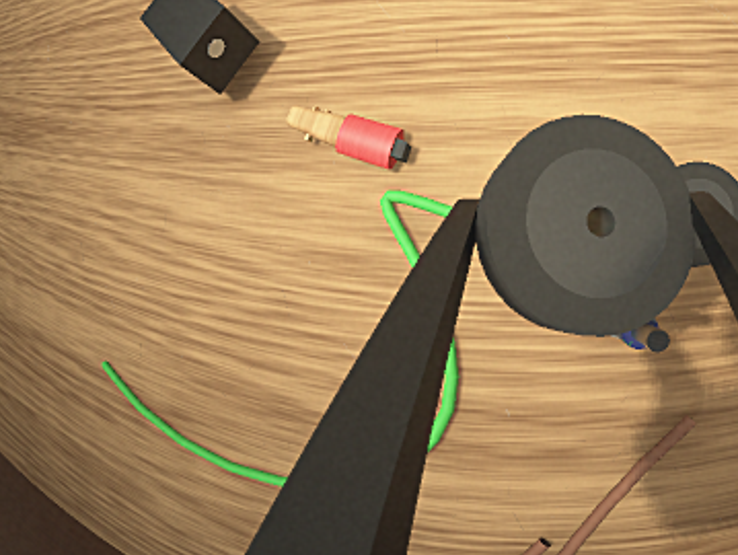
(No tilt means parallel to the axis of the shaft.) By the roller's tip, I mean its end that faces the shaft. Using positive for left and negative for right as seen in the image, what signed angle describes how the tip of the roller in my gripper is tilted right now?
19°
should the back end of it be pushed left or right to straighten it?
left
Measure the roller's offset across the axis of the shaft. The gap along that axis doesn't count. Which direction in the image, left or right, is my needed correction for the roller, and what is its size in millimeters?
Right, 18.1 mm
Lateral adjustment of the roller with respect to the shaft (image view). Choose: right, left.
Right
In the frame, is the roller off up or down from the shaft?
up
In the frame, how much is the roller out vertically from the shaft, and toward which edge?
24.6 mm, toward the top edge
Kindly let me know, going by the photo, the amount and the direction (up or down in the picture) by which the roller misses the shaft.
Up, 24.6 mm
